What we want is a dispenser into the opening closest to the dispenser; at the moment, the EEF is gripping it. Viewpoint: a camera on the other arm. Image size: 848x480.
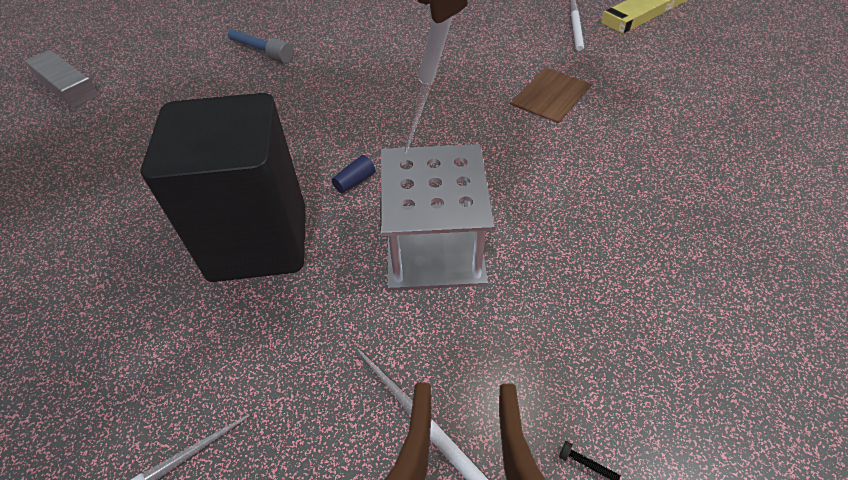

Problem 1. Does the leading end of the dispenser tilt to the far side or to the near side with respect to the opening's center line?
Far side
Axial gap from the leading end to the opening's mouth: 20.5 mm
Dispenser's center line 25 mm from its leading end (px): (415, 115)
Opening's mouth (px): (407, 184)
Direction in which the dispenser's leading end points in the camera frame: [-0.20, 0.49, 0.85]
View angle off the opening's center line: 45°
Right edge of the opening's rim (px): (414, 183)
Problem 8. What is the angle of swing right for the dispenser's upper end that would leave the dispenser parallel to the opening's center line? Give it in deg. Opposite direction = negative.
-12
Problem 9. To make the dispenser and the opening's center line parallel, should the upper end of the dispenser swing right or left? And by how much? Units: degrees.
12° left
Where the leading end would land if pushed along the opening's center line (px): (407, 184)
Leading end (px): (405, 152)
